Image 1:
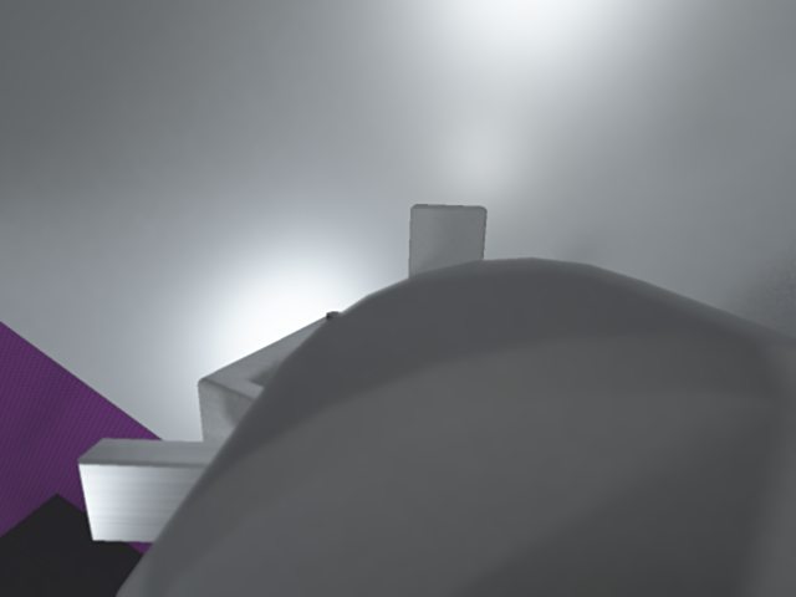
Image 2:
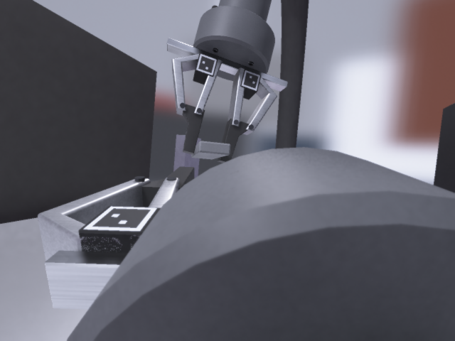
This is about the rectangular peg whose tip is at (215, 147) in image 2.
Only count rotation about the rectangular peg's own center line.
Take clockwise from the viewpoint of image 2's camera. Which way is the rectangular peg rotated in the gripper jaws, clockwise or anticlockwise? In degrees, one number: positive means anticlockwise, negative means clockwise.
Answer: 10.0

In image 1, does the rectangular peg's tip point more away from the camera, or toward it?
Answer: away
